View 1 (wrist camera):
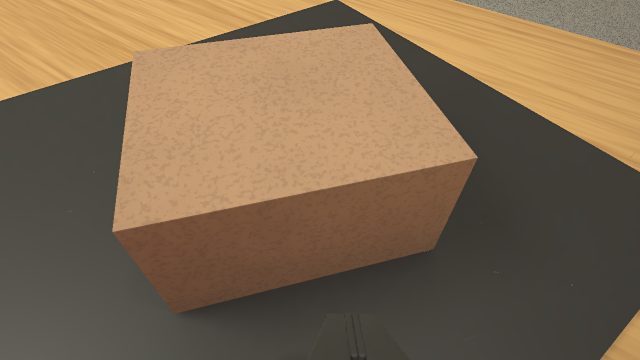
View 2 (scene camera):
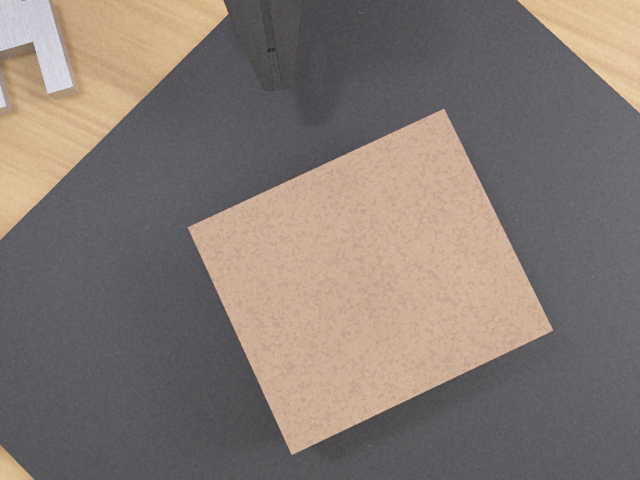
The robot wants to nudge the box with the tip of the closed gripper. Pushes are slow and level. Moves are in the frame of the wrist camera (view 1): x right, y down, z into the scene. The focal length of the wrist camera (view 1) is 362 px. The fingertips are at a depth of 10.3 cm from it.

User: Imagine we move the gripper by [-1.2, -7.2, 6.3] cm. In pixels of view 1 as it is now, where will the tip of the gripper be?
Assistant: [312, 110]

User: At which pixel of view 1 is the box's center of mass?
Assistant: [285, 151]

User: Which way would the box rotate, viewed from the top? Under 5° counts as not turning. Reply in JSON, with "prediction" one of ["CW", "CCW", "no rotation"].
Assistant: {"prediction": "CCW"}
